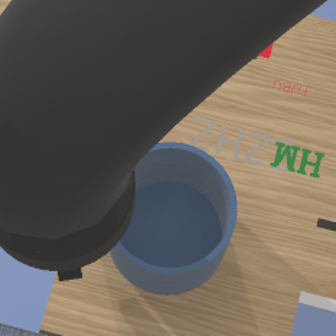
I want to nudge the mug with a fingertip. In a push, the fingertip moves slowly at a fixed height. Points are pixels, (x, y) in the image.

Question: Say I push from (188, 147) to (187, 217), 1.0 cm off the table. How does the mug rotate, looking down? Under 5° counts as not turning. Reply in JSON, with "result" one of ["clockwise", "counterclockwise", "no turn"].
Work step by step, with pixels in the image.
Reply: In the image, it goes mostly down.
The center of mass is at (160, 217). Projected to the push's height, it's at (159, 225).
The push's line passes right of the center of mass.
Pushing down, right of the center of mass, turns it clockwise.
Answer: {"result": "clockwise"}
